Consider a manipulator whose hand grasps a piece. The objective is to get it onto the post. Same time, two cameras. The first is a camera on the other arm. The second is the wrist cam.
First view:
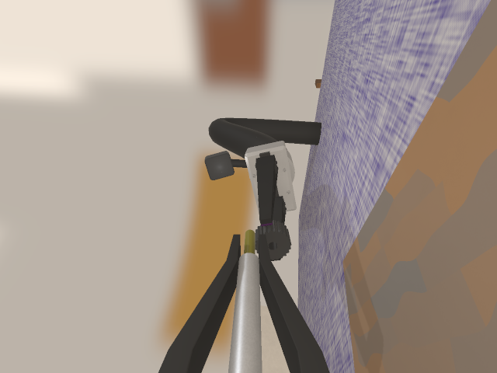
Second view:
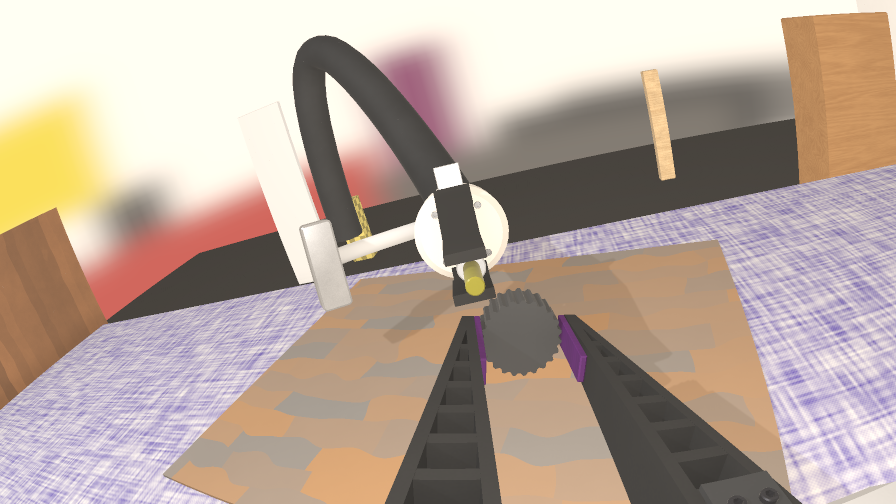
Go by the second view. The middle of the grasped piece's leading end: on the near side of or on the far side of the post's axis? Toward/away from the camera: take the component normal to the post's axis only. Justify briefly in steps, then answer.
The second view: leading end at (516, 324), post at (475, 286)
The first view: leading end at (272, 246), post at (250, 233)
Let g be the gap along the axis, d the offset away from the second view's camera, and s the offset to the right in the second view
s ≈ 11.3 mm
In the second view it looks 18.7 mm out along the axis: 0.27 g + 0.96 d - 0.11 s = 18.7
In the first view it looks -9.9 mm out along the axis: 0.56 g - 0.05 d - 0.83 s = -9.9
Solving: g = 0.9 mm, d = 20.5 mm
Answer: far side
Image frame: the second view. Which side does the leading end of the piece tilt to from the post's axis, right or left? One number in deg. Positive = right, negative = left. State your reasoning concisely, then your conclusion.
Leading end at (516, 324)
10 mm back along its center line: (519, 333)
If it were straight, that would be at (520, 332)
The difference has a component of 0.8 px left
At about 2.55 px/mm, that's 0.8 / 2.55 = 0.3 mm
Its back end leans asin(0.3 / 10) = 2° that way, so its leading end points right
Answer: 2
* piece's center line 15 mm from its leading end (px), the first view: (271, 235)
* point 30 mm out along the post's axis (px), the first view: (250, 215)
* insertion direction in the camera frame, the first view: [-0.01, 0.39, -0.92]
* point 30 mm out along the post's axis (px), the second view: (480, 309)
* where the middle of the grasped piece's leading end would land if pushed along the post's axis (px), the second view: (516, 323)
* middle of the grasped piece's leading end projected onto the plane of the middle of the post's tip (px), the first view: (273, 246)
